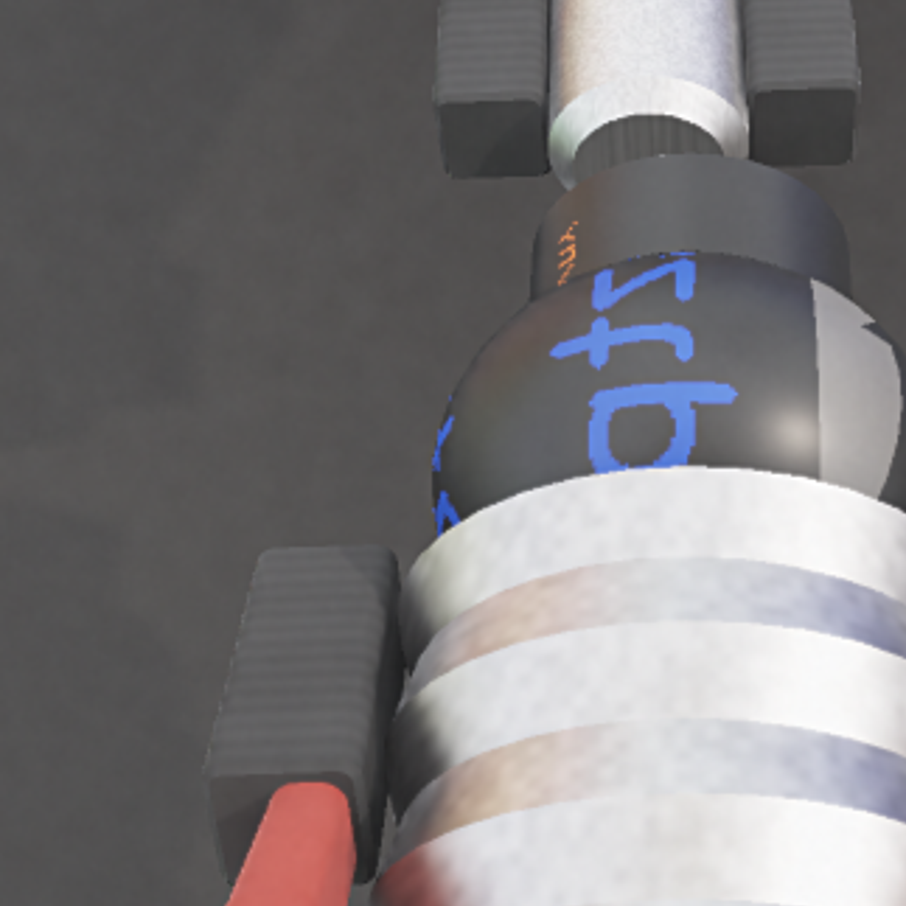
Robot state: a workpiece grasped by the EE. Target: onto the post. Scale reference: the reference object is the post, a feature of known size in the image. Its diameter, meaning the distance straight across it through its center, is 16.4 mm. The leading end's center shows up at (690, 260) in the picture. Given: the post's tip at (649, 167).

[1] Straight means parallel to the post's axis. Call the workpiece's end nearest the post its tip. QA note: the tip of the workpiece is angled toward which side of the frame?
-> Right
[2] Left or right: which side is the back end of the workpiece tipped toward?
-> Left
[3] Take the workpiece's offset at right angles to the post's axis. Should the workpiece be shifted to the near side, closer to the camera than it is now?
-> No
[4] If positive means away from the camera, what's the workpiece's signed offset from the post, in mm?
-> -3.4 mm
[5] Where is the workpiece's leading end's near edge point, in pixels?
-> (688, 150)
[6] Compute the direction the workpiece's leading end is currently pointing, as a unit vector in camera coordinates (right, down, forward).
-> [0.01, -0.81, 0.59]
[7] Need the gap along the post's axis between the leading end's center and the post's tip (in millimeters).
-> 12.7 mm
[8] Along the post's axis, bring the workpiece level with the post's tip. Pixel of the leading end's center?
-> (686, 137)
